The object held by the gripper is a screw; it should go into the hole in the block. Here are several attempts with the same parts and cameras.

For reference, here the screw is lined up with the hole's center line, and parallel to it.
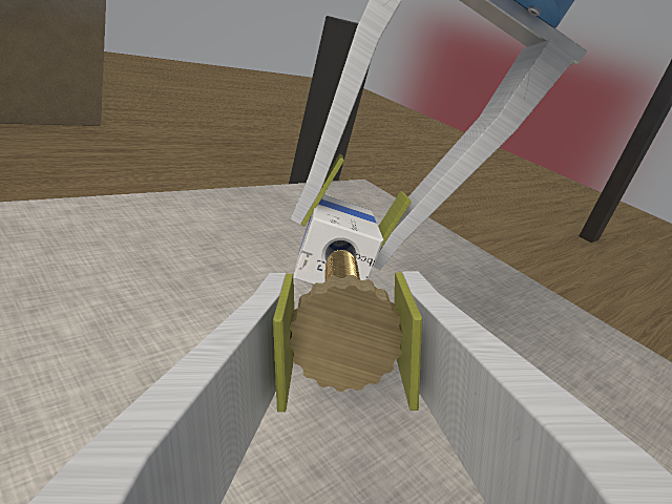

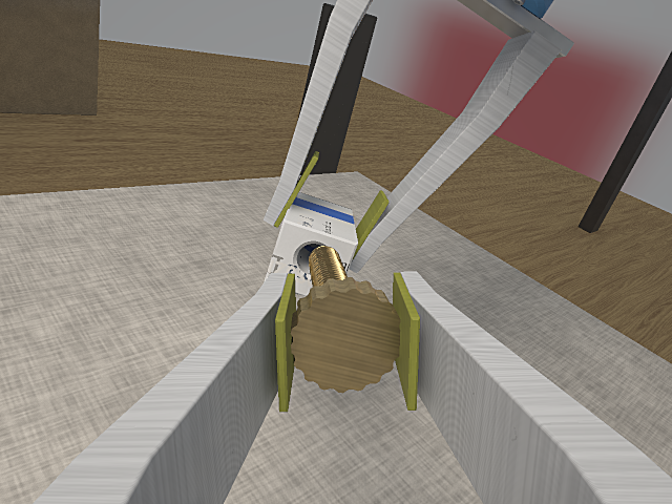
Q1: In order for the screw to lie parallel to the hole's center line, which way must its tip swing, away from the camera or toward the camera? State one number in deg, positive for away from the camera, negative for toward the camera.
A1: +1
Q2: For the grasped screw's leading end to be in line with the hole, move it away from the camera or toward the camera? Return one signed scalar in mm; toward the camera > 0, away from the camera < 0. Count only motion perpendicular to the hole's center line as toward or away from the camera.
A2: -1.0
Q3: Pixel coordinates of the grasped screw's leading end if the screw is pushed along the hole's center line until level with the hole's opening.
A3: (324, 258)
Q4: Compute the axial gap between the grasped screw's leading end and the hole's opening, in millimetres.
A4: 1.9

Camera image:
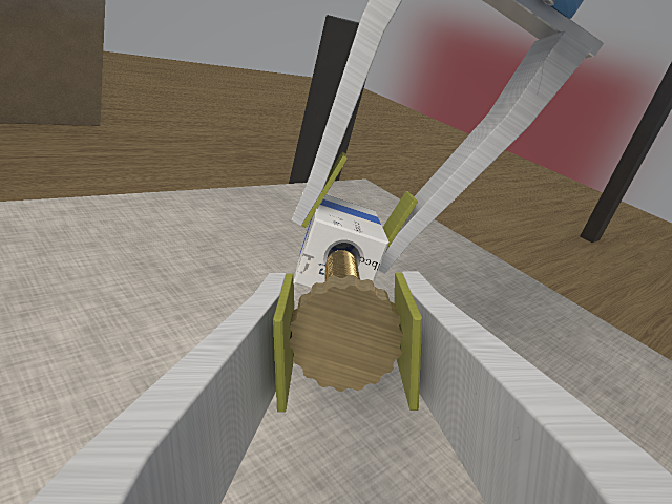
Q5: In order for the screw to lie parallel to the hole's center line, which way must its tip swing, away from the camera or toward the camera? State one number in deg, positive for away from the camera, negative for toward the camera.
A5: 0
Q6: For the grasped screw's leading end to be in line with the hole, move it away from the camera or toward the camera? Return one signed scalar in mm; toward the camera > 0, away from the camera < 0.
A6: +1.6
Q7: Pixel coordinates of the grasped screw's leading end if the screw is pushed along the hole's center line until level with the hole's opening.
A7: (341, 263)
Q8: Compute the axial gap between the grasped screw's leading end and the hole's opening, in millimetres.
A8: 1.0

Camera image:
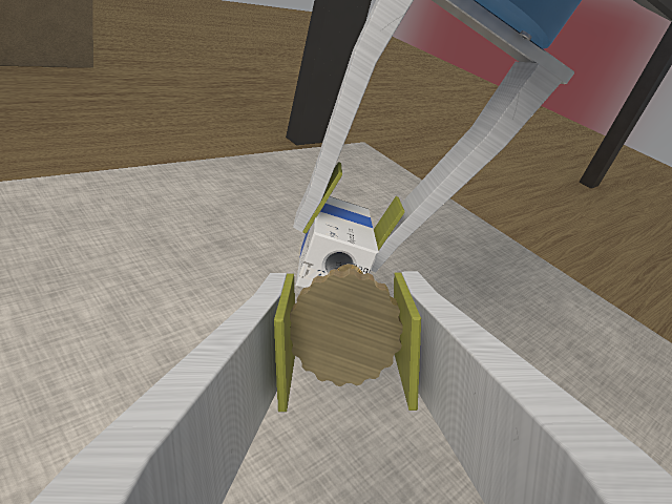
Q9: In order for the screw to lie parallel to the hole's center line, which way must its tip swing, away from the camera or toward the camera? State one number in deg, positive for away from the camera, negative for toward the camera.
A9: -14
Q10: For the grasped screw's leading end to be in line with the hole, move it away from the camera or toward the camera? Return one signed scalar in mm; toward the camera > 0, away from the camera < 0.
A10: -7.0
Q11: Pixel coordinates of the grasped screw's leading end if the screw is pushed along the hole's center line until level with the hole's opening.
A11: (346, 251)
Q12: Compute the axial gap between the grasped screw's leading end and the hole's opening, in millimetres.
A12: 27.9

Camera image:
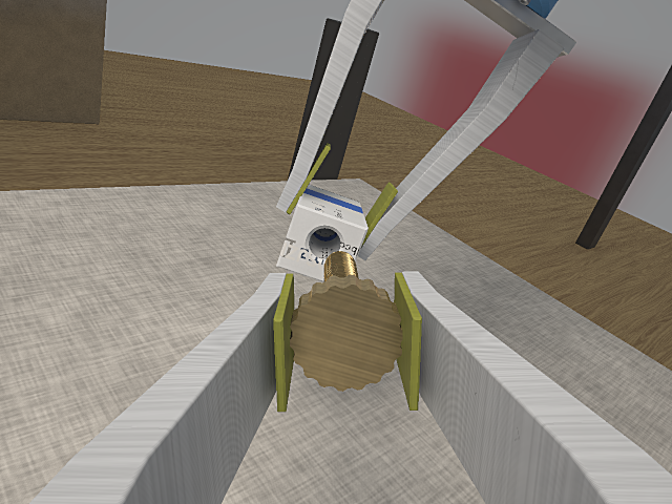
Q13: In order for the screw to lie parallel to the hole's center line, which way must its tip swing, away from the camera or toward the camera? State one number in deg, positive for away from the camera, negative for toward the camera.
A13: 0
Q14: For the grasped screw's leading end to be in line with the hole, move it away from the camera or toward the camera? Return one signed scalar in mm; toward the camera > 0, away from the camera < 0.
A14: +5.6
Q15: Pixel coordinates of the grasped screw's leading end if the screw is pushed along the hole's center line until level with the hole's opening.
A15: (339, 258)
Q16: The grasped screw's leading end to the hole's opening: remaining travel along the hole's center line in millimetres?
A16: Hard to tell from nearly end-on: roughly 0 to 19 mm. A side view would help.

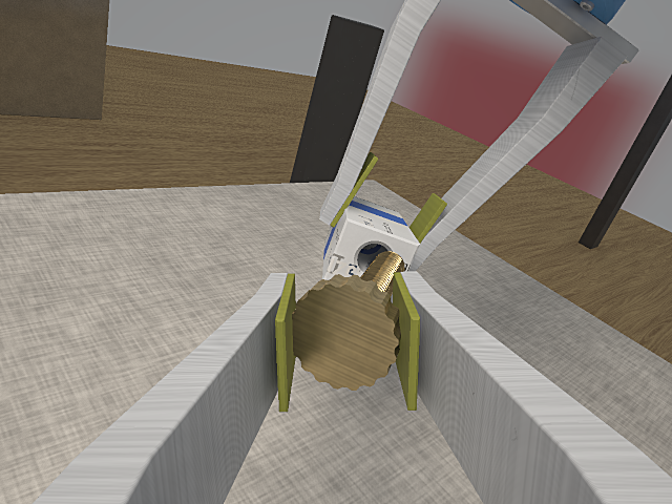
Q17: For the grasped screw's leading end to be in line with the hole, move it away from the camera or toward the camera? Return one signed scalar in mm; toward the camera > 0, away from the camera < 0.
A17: +3.2
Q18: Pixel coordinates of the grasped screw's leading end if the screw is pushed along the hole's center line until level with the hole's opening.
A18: (388, 264)
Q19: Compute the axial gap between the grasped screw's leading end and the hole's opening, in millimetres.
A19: 1.8

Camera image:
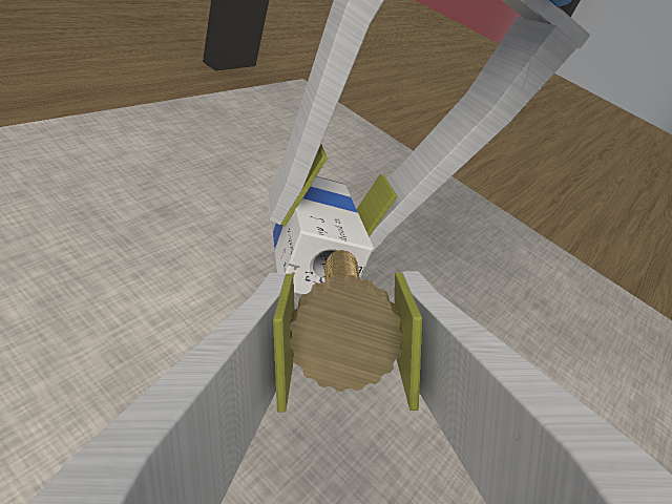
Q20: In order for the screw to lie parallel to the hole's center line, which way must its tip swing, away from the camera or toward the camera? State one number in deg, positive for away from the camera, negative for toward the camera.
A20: -17
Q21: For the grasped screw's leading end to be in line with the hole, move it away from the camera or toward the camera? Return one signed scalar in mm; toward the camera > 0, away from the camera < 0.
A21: -0.5
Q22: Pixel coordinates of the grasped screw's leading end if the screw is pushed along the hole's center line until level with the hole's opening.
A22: (340, 262)
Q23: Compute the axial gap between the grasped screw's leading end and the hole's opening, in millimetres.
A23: 1.8

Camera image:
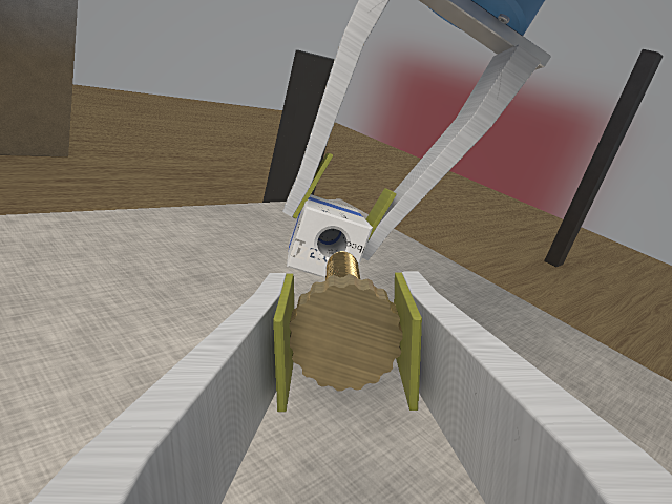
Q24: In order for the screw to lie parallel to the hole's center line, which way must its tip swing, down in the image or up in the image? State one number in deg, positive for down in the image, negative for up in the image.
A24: +3
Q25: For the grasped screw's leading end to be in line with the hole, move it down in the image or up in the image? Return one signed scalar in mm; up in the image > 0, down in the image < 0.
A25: +4.0
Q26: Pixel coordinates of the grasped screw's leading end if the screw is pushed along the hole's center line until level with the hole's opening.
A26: (337, 253)
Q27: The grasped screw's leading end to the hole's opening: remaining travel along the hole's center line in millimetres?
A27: Hard to tell from nearly end-on: roughly 11 to 32 mm. A side view would help.
